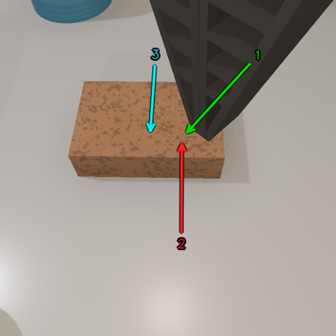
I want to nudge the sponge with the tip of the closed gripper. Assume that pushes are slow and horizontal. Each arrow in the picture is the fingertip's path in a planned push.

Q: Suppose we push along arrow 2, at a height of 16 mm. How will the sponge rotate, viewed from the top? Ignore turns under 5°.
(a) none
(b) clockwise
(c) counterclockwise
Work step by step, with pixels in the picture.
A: The push goes from (181, 232) to (181, 144).
In the picture, it goes mostly up.
The center of mass is at (150, 128).
The push's line passes right of the center of mass.
Pushing up, right of the center of mass, turns it counterclockwise.
Answer: c
